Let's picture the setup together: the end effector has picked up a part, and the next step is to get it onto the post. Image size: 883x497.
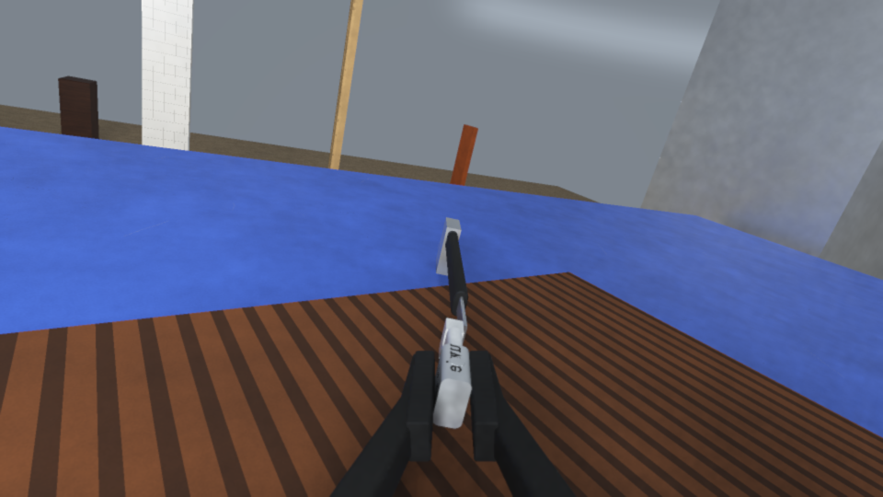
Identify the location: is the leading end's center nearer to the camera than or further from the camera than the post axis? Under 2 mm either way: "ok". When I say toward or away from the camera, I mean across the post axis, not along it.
nearer
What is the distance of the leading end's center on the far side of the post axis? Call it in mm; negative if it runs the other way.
-4.0
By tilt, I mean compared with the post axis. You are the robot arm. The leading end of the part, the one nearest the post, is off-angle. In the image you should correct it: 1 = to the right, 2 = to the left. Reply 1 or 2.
2
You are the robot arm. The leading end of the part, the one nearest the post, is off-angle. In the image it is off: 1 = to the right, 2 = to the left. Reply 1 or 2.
1
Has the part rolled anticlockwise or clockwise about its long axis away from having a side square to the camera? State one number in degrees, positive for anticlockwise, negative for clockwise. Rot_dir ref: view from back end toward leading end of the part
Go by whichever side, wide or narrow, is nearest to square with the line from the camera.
-12.4
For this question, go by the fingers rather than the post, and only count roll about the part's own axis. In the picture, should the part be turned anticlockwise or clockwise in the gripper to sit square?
anticlockwise
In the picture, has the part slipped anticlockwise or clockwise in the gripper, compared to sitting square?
clockwise
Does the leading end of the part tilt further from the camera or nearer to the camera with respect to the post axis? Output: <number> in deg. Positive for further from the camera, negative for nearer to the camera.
0.8
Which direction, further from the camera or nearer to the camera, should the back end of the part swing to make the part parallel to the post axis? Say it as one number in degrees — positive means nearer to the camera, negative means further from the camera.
-0.8
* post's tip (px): (463, 334)
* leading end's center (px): (451, 334)
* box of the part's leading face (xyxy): [439, 317, 463, 350]
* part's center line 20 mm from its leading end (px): (451, 359)
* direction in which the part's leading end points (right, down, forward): [0.02, -0.32, 0.95]
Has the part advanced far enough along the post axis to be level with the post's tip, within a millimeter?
no
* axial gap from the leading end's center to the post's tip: 5.3 mm
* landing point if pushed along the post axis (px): (450, 328)
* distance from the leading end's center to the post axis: 6.7 mm
